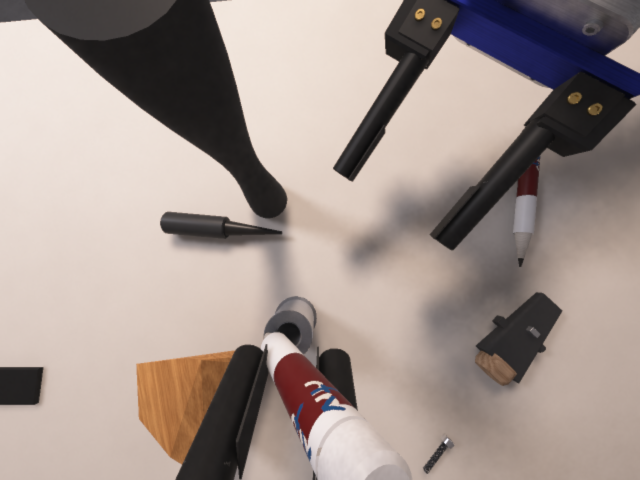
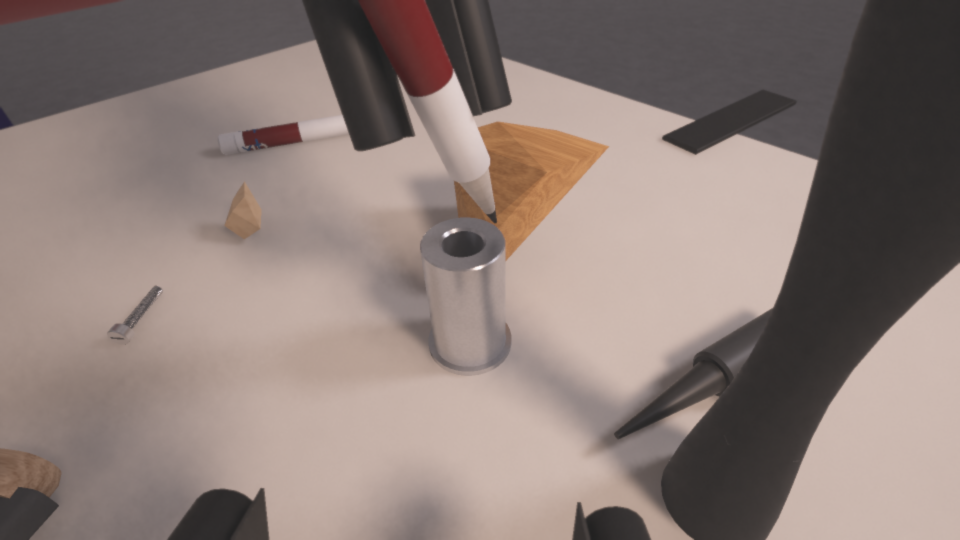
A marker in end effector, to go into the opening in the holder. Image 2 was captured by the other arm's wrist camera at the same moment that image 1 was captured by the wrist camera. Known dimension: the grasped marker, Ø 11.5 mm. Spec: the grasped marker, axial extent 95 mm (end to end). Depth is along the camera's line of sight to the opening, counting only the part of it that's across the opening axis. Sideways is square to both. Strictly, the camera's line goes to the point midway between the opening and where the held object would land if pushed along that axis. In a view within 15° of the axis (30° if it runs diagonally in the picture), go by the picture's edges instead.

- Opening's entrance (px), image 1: (288, 335)
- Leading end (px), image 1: (265, 333)
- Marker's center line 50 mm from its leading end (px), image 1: (291, 371)
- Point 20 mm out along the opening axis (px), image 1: (282, 348)
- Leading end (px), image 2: (495, 222)
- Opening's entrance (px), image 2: (462, 241)
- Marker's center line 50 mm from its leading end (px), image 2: (430, 82)
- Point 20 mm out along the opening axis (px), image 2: (458, 183)
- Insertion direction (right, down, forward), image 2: [0.04, 0.74, 0.67]
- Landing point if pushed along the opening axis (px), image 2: (495, 231)
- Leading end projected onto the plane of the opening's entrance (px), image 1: (267, 331)

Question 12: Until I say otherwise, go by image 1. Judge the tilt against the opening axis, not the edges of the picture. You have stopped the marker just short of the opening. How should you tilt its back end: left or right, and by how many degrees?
Left, 17.1°

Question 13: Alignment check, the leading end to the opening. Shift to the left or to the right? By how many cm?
Right, 1.02 cm

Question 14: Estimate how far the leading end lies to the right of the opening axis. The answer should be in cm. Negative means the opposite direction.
-1.02

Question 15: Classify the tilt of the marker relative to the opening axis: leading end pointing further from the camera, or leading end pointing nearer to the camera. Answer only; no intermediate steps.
Further

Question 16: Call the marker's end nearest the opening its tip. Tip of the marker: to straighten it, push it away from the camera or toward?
Toward

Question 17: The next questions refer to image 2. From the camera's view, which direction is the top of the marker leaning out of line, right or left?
Left

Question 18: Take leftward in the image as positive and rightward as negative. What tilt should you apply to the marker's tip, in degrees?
16.4°
